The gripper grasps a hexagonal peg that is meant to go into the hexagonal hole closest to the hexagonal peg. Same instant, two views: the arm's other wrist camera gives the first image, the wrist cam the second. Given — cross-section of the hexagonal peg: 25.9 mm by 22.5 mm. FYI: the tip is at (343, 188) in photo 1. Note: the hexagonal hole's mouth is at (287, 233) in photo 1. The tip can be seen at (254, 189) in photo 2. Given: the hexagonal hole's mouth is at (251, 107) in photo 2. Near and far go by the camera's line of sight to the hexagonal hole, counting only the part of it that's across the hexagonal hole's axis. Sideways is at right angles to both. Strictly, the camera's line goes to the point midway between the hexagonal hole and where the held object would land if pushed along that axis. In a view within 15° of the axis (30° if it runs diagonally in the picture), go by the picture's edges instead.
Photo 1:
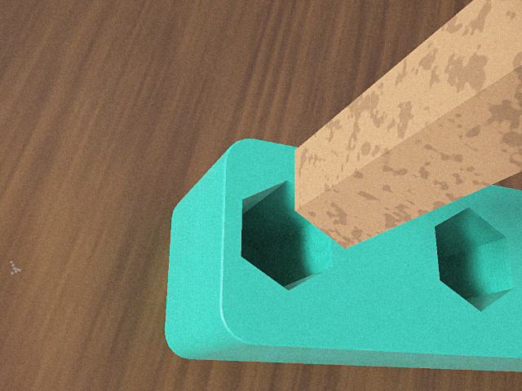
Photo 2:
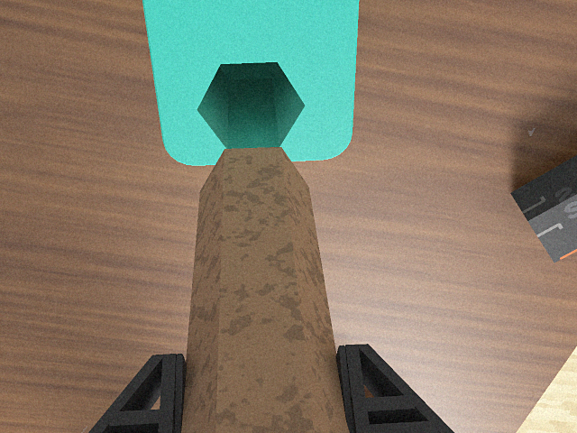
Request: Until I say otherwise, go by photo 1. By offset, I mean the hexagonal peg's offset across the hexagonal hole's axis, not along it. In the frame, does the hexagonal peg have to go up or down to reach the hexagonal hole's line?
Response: It has to go down in the frame.
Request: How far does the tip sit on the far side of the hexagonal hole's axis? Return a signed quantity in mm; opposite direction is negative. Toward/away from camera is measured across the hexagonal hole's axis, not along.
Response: -3.4
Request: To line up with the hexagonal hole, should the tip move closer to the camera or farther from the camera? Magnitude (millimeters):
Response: Farther, 3.4 mm
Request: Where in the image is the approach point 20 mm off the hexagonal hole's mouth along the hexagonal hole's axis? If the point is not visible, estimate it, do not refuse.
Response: (325, 211)
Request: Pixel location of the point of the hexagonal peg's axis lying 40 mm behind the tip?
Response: (483, 102)
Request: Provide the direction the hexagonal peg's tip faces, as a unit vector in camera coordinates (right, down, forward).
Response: [-0.40, 0.31, 0.86]
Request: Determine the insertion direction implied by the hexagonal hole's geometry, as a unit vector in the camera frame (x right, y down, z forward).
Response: [-0.40, 0.31, 0.86]
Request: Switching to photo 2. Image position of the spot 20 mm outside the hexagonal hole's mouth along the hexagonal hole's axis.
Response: (252, 143)
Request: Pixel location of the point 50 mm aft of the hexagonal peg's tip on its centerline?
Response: (261, 345)
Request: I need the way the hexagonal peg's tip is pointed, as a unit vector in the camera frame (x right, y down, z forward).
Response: [-0.07, -0.59, 0.81]
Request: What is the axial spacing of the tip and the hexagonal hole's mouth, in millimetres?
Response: 34.9 mm
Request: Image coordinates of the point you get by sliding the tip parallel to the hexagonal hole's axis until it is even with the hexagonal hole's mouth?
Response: (251, 121)
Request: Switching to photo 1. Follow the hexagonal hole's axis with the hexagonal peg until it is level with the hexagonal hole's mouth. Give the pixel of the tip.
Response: (273, 231)
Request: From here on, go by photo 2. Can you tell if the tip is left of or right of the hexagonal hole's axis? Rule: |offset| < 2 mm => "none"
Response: none
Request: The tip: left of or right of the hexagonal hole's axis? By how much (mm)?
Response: 0.0 mm
